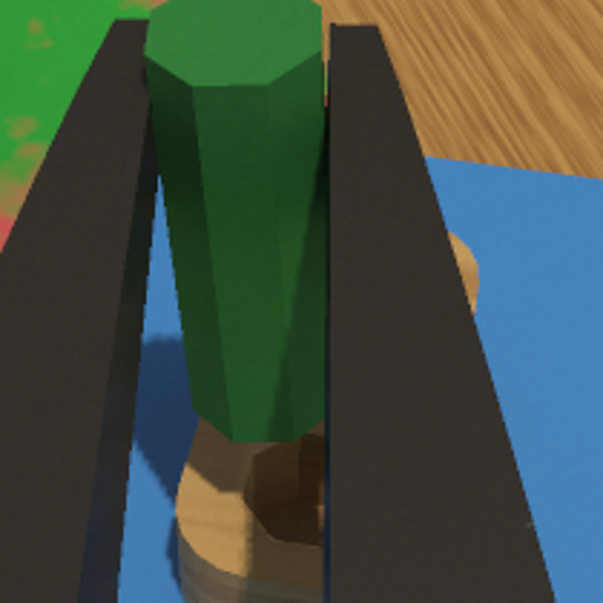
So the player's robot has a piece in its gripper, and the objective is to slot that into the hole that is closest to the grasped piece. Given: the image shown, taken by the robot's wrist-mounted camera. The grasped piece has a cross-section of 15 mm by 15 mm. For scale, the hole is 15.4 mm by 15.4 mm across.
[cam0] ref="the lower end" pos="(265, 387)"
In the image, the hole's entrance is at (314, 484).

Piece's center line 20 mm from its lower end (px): (253, 255)
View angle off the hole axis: 36 degrees
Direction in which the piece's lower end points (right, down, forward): [0.04, 0.83, 0.56]
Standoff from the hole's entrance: 16.1 mm
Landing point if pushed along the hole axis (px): (265, 475)
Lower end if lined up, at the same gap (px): (318, 396)
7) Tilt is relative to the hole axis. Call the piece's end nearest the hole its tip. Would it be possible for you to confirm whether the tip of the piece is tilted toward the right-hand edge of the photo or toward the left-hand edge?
It is tilted toward the right-hand edge.
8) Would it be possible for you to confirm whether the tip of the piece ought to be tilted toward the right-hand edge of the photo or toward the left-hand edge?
It ought to be tilted toward the left-hand edge.
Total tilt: 4 degrees
